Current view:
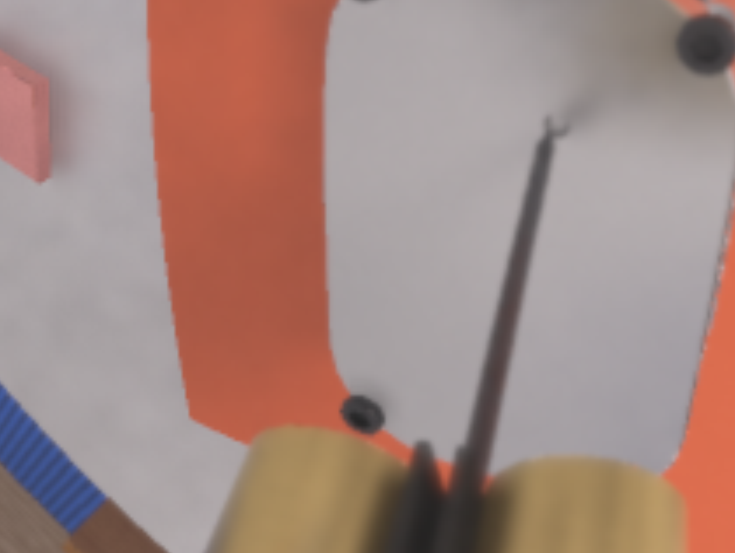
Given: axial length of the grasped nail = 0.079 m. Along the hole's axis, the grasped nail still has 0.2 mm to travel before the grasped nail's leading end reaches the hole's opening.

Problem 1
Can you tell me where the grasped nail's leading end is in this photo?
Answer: [549, 130]

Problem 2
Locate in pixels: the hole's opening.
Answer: [556, 126]

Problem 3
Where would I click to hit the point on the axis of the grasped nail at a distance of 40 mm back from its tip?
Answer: [489, 398]

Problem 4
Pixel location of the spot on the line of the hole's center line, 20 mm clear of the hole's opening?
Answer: [497, 207]

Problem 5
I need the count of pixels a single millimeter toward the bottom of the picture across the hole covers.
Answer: 7.9

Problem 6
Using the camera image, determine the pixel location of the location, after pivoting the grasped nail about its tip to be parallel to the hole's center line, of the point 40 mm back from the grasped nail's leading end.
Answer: [404, 328]

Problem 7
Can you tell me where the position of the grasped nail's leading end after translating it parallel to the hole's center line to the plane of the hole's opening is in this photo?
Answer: [550, 130]

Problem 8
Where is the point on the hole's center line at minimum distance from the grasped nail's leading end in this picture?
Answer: [555, 127]

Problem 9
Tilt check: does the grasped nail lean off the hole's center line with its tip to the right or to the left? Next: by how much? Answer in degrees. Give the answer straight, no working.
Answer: Left, 8.6 deg

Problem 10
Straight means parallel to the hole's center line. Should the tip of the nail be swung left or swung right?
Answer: It should be swung right.

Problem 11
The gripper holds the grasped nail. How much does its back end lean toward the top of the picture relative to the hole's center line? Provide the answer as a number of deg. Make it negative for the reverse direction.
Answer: -9.8

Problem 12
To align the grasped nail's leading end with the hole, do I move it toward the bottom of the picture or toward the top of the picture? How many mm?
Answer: Up, 0.5 mm
